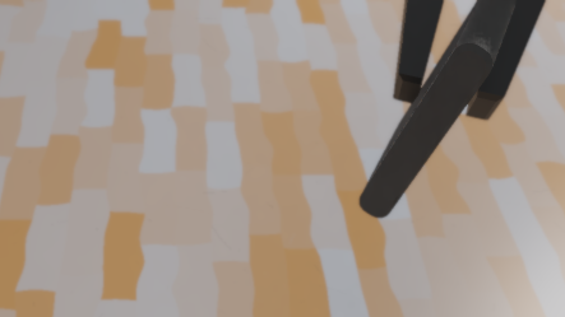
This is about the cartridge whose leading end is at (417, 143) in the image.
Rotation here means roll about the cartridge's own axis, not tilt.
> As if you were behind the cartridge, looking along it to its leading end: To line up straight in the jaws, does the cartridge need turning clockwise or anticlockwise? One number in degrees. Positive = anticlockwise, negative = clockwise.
-16

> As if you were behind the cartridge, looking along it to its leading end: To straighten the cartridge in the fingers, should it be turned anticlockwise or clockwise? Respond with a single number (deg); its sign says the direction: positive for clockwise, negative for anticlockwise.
16

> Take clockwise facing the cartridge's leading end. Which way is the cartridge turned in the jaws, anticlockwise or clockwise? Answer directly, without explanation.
clockwise
